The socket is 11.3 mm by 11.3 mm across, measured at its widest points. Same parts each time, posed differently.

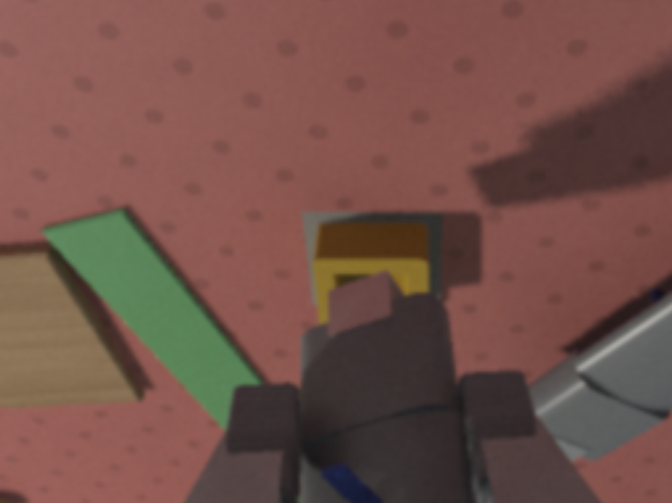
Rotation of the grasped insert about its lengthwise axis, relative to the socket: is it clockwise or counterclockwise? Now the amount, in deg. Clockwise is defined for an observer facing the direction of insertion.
23.9° counterclockwise
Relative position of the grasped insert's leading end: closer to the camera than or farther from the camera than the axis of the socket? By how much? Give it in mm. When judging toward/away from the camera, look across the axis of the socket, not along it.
13.4 mm closer
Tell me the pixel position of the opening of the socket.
(371, 298)
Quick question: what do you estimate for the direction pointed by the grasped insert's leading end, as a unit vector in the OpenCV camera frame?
[-0.04, -0.72, 0.69]

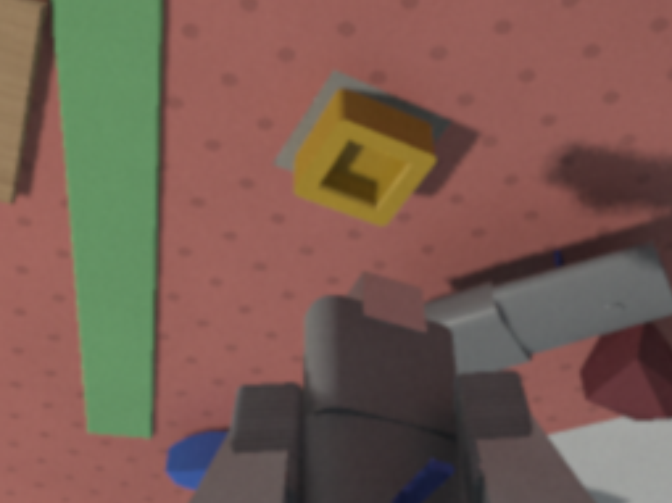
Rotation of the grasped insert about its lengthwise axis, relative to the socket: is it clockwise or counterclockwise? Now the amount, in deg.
3.0° counterclockwise
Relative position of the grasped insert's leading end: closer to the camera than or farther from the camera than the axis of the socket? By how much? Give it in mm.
1.6 mm closer
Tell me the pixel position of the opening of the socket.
(363, 176)
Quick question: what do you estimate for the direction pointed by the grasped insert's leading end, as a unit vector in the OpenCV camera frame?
[-0.04, -0.72, 0.69]
